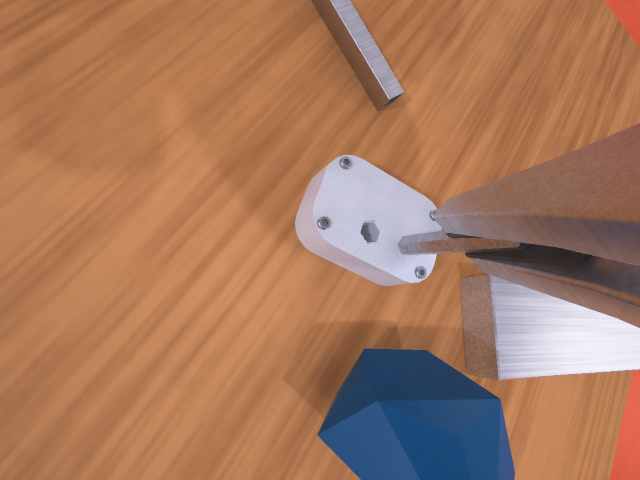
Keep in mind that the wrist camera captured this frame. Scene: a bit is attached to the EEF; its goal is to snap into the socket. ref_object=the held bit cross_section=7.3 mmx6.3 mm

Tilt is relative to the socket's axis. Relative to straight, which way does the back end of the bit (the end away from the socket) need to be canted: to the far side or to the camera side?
Far side
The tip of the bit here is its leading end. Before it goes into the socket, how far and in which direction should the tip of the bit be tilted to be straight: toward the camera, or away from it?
6° toward the camera
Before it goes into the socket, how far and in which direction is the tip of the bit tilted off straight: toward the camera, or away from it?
6° away from the camera
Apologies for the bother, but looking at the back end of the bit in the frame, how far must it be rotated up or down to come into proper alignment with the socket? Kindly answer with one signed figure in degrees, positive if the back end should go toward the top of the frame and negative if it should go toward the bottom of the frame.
+5°
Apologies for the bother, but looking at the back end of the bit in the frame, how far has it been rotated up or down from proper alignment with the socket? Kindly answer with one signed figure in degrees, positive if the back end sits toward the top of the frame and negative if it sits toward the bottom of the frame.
-5°
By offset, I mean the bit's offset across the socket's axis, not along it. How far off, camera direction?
10.1 mm too far from the camera.
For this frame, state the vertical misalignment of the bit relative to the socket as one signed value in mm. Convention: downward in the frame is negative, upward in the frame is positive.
-8.4 mm
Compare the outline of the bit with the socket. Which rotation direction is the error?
Clockwise
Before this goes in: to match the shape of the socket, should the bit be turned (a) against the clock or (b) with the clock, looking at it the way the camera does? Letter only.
a
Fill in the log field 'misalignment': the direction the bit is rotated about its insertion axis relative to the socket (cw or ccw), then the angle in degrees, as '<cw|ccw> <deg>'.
cw 13
